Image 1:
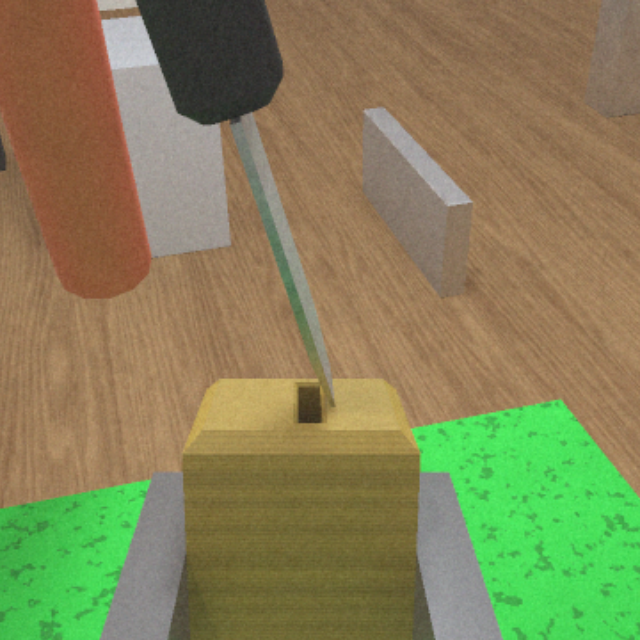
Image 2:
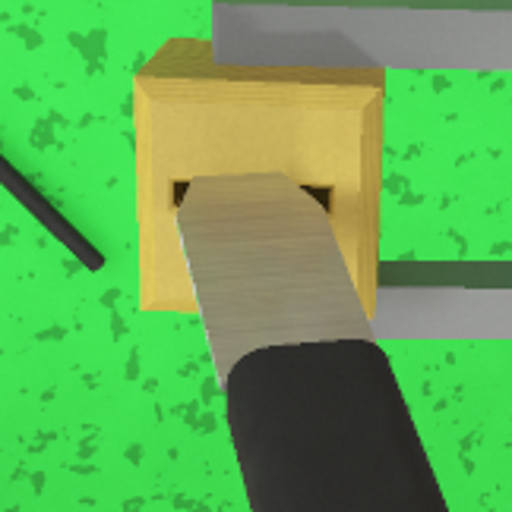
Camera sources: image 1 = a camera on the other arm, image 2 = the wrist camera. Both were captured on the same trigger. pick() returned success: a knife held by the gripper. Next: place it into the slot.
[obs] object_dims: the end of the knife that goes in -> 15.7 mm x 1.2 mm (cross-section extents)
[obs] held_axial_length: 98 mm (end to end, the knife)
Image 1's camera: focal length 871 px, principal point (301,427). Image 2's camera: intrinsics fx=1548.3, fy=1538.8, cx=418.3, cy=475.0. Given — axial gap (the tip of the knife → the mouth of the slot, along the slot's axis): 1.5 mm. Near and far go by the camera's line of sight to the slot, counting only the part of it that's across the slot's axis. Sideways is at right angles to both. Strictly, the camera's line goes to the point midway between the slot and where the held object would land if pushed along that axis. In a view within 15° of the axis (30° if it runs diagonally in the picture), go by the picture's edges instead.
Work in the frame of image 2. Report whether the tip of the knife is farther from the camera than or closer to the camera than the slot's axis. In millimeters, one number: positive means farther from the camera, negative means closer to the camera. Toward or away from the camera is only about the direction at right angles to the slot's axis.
-2.0

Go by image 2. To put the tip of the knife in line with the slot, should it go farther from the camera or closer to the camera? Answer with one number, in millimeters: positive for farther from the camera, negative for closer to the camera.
2.0
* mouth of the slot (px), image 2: (252,197)
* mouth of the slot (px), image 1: (309,401)
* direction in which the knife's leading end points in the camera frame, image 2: [-0.25, -0.66, 0.71]
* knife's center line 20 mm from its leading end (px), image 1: (284,245)
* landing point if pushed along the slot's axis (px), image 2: (238,173)
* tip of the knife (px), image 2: (237,176)

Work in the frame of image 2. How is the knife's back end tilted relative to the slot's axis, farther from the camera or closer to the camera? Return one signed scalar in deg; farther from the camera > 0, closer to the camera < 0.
11

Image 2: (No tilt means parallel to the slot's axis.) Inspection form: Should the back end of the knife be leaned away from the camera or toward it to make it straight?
The back end should be leaned 11° toward the camera.
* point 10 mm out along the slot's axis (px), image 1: (309,323)
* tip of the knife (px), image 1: (330,386)

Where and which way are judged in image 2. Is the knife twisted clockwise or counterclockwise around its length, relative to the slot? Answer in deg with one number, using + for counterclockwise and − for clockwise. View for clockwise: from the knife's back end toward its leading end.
0
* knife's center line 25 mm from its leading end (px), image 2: (280,307)
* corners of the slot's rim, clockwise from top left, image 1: (298,383), (319,383), (322,422), (297,422)
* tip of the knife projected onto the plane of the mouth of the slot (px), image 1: (330,397)
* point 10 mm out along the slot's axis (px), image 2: (242,221)

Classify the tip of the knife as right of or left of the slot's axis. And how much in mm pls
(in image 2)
2.4 mm left

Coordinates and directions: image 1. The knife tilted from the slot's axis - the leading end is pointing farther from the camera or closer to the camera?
farther

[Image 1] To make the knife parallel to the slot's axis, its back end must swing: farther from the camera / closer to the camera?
farther
